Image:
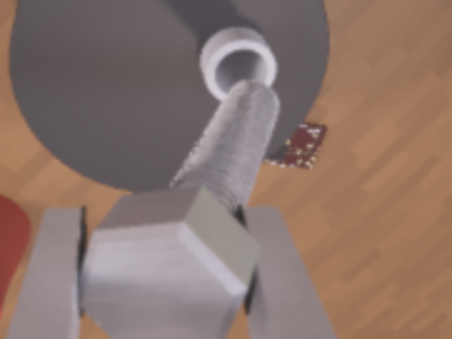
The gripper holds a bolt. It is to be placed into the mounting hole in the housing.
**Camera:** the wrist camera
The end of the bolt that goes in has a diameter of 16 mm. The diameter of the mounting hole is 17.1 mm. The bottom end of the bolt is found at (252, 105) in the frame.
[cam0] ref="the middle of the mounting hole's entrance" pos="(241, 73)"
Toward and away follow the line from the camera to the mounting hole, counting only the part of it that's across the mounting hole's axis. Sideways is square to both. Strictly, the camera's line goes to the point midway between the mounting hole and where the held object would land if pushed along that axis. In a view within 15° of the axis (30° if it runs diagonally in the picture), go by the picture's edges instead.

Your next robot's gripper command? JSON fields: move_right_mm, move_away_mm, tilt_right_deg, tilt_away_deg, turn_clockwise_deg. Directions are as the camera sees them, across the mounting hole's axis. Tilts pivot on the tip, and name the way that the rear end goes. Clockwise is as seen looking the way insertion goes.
{"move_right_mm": 0.8, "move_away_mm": 0.0, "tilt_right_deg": 14, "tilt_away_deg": 21, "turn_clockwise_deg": 0}
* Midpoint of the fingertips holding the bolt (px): (161, 223)
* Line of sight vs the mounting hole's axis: 31°
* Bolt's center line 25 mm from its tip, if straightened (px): (273, 154)
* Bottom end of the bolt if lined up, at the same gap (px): (254, 104)
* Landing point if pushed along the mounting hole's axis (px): (239, 74)
